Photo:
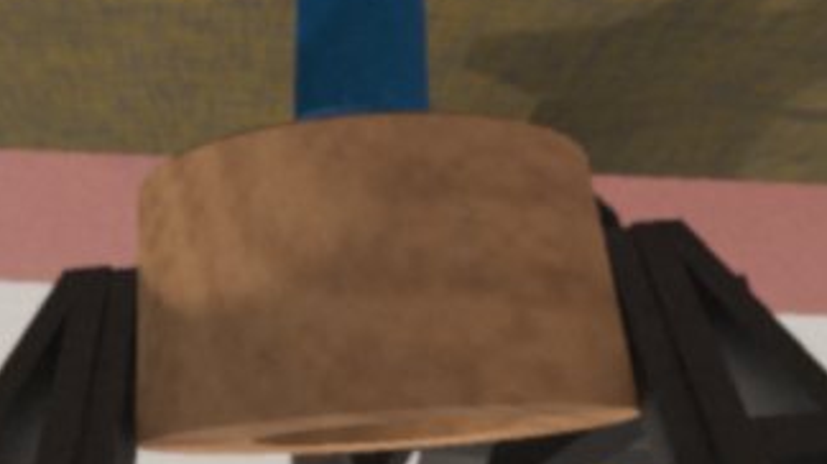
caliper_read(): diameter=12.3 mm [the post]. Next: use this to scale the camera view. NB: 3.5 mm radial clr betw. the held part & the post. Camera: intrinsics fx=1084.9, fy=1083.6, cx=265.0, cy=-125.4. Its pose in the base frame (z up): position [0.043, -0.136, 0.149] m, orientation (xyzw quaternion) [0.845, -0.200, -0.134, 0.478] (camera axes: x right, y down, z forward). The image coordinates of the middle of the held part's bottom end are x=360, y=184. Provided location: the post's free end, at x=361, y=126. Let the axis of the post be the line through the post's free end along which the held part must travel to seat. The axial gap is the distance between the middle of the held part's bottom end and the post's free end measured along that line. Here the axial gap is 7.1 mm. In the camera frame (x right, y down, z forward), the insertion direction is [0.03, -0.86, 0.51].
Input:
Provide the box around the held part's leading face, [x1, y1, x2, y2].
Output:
[139, 109, 584, 237]

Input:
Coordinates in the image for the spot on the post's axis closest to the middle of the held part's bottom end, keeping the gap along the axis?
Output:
x=362, y=206

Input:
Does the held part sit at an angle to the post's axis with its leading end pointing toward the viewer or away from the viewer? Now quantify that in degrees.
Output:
0°

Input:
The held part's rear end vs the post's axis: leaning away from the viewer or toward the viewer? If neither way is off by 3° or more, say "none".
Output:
none

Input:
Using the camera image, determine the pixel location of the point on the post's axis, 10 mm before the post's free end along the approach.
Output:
x=362, y=241

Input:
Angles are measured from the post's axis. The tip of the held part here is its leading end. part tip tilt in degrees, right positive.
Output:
-5

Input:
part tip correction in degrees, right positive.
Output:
5

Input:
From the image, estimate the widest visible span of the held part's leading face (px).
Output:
446 px

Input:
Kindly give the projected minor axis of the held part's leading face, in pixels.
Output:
123 px

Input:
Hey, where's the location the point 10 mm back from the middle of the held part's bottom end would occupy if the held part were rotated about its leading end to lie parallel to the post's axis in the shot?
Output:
x=361, y=316

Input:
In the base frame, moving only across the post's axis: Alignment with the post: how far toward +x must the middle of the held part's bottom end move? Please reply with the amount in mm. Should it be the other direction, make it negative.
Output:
-3

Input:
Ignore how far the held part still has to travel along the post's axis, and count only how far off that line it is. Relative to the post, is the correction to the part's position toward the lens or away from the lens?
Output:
Away from the lens

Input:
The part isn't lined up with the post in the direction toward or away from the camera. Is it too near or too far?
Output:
Too near

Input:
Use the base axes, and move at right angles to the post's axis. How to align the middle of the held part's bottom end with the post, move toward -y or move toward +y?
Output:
-y

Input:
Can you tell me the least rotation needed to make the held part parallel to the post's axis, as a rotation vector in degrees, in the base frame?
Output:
[-2, -5, 0]

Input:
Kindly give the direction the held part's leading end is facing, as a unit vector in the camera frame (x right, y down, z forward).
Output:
[-0.05, -0.85, 0.52]

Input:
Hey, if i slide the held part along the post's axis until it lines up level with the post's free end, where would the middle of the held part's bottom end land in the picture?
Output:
x=359, y=99

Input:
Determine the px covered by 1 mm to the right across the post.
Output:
11.2

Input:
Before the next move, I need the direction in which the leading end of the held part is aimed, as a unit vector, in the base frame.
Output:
[-0.09, 0.03, -1.00]

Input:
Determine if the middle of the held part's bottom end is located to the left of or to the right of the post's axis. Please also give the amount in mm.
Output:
0 mm

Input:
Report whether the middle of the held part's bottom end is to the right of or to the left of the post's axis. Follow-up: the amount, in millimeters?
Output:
0 mm

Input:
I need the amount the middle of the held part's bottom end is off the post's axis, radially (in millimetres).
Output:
7 mm
